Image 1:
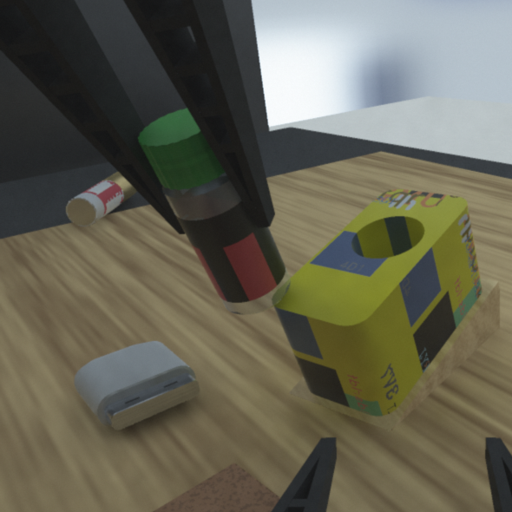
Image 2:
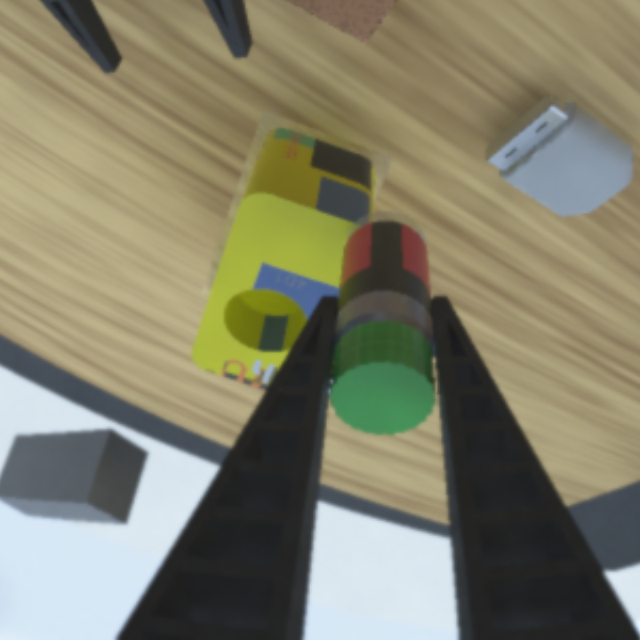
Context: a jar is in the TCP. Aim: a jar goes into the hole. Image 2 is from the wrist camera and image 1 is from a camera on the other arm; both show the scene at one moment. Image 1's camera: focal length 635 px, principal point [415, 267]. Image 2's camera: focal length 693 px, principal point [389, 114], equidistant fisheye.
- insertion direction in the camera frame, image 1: [0.19, 0.80, 0.57]

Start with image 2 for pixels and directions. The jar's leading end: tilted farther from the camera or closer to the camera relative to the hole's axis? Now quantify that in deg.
farther, 3°
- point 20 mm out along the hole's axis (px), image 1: [373, 181]
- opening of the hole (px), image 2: [265, 321]

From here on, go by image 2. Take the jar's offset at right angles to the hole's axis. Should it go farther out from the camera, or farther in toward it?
Farther out from the camera, 33.3 mm.

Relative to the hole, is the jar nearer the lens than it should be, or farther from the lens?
Nearer
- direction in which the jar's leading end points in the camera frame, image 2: [0.00, -0.36, 0.93]
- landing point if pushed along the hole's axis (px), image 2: [385, 239]

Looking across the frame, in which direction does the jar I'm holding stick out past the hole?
To the right.

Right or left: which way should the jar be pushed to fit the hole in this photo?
It should be pushed to the left.
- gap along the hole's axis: 1.6 mm
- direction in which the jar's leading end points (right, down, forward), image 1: [0.20, 0.76, 0.62]
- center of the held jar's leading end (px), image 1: [259, 295]
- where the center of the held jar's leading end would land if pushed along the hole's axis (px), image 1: [261, 299]
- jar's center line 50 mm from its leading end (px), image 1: [187, 145]
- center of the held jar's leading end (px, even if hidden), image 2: [385, 242]
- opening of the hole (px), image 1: [387, 236]
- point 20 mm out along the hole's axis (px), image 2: [254, 372]
